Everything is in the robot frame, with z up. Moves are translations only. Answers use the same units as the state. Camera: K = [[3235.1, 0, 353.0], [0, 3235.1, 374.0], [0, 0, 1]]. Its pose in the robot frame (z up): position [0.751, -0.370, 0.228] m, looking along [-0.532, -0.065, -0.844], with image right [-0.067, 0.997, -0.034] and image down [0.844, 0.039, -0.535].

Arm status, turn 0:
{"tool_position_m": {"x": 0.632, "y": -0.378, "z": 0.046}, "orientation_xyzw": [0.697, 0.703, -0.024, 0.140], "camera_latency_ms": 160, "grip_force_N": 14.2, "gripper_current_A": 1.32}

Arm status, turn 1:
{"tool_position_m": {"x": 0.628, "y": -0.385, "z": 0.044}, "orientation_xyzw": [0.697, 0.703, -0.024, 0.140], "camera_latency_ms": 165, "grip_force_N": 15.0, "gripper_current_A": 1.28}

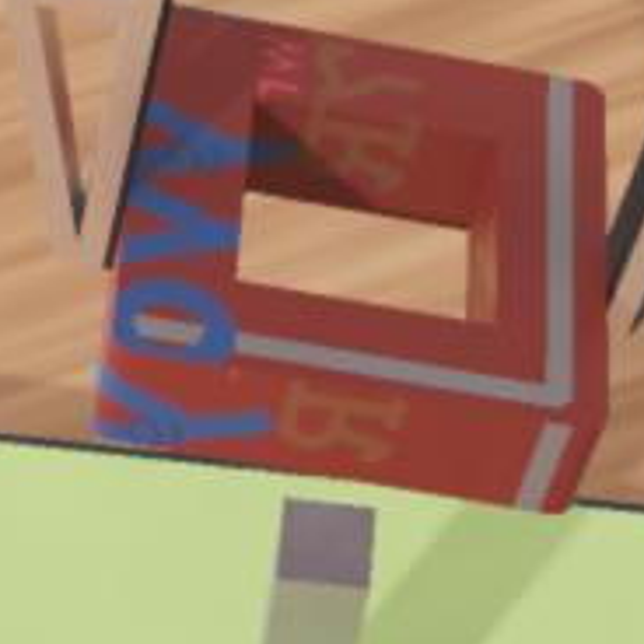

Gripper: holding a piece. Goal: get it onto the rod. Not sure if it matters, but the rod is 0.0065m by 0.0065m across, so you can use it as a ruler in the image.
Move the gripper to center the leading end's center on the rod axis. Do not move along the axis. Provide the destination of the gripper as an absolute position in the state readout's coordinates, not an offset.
{"x": 0.642, "y": -0.384, "z": 0.044}
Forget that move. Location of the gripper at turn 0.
{"x": 0.632, "y": -0.378, "z": 0.046}
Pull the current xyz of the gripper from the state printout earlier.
{"x": 0.628, "y": -0.385, "z": 0.044}
